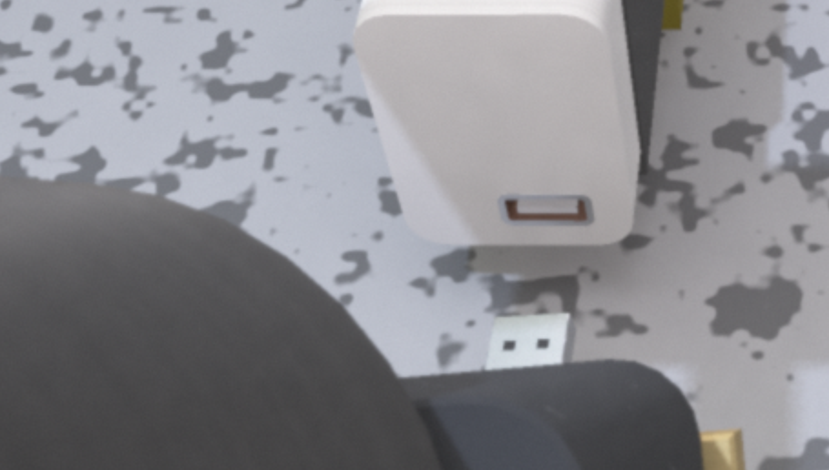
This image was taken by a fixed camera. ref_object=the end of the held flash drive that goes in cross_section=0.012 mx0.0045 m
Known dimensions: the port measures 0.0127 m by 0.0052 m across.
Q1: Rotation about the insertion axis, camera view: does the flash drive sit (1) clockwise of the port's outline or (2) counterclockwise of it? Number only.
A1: 2
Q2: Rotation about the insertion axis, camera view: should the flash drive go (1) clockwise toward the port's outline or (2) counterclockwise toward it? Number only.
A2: 1
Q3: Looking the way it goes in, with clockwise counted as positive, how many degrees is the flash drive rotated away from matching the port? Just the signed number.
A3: -8.3
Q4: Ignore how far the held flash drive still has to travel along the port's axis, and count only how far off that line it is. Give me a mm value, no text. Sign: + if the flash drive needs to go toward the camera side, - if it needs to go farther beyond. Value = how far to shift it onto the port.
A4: 3
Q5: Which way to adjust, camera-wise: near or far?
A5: Near.
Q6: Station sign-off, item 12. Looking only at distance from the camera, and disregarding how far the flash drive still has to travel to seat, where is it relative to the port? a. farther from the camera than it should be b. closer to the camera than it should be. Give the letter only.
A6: a
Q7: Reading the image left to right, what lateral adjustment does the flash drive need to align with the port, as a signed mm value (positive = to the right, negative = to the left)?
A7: -1 mm
